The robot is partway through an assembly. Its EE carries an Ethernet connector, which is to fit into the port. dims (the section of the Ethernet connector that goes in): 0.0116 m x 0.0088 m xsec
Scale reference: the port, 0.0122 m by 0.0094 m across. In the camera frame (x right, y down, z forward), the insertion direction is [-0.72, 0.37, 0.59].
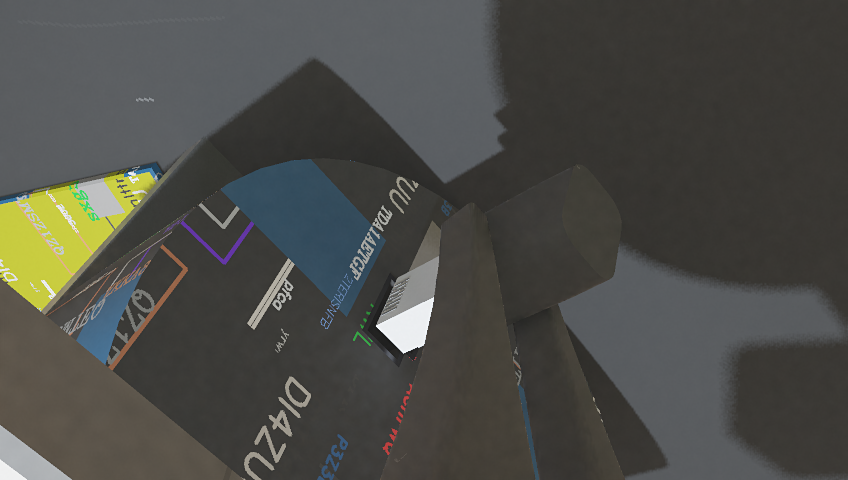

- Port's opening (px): (394, 318)
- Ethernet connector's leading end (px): (399, 315)
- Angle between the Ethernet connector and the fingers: 69 degrees
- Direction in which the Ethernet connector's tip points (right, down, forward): [-0.72, 0.39, 0.58]
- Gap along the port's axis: 1.9 mm
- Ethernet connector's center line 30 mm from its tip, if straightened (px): (549, 248)
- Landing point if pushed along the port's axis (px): (391, 318)
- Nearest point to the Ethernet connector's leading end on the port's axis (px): (402, 315)
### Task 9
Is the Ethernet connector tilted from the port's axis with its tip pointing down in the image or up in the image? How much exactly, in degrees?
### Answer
Down, 2 degrees
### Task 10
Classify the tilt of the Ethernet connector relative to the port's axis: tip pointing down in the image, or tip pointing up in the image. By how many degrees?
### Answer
Down, 2 degrees
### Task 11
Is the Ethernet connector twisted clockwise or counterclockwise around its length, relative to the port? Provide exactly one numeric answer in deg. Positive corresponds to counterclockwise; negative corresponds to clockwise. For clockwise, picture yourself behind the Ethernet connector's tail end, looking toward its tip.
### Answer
0
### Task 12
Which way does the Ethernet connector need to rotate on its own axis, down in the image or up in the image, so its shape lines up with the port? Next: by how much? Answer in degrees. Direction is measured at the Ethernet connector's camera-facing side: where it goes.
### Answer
0 degrees
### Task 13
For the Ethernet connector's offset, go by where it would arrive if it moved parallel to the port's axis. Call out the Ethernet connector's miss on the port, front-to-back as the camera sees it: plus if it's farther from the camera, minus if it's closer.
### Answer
-0.7 mm
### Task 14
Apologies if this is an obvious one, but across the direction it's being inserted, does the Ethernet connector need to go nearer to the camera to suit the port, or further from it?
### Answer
further
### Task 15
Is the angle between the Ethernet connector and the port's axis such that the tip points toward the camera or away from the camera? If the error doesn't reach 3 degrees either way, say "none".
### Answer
none
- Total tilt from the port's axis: 2 degrees
